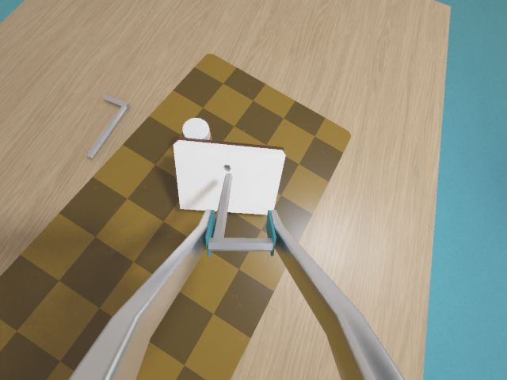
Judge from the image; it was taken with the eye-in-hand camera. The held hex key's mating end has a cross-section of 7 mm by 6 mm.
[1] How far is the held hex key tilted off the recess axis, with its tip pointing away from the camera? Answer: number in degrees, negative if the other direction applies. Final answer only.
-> 0

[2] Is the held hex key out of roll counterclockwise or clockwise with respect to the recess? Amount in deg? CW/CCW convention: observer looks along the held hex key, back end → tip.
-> Hard to tell from this view: probably between 13° clockwise and 23° counterclockwise. I'd look again from closer, or from another side.

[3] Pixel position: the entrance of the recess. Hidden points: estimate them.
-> [226, 168]

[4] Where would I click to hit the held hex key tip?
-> [228, 176]

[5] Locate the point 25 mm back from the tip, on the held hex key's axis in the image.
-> [226, 189]

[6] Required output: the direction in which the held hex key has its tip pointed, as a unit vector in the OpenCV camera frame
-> [-0.01, -0.52, 0.85]

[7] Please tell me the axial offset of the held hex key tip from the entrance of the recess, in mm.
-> 16.4

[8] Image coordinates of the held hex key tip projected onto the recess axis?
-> [225, 175]

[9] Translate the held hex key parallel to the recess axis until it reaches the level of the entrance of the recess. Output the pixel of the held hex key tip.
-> [229, 168]
